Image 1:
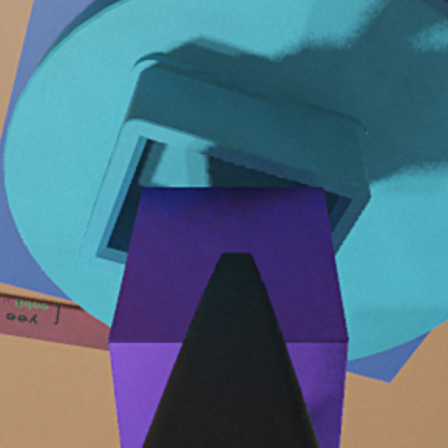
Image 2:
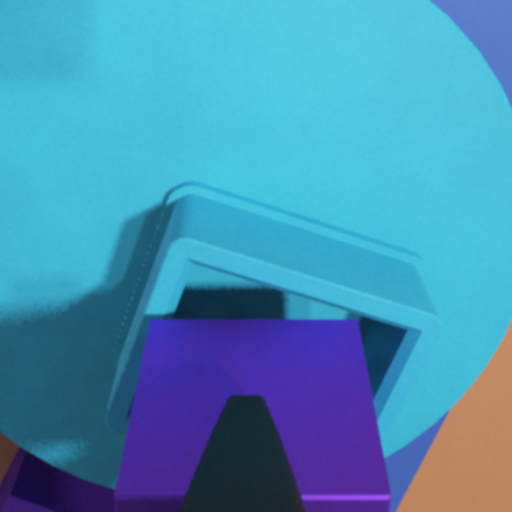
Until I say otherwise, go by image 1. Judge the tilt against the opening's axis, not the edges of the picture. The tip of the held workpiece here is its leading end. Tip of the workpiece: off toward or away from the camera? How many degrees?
Away, 5°
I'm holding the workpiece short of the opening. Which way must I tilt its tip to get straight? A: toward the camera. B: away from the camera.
A
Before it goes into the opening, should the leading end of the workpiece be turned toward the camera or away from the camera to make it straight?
toward
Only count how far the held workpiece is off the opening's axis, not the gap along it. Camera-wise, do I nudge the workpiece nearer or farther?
nearer
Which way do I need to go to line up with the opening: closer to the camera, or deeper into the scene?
Closer to the camera.
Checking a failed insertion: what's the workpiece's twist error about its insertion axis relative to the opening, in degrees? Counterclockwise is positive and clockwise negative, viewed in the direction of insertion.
20°
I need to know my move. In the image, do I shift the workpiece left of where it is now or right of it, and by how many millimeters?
Left of it, 4 mm
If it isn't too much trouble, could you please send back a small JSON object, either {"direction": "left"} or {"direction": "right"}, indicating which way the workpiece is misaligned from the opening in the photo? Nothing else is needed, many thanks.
{"direction": "right"}
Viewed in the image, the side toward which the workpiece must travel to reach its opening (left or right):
Left
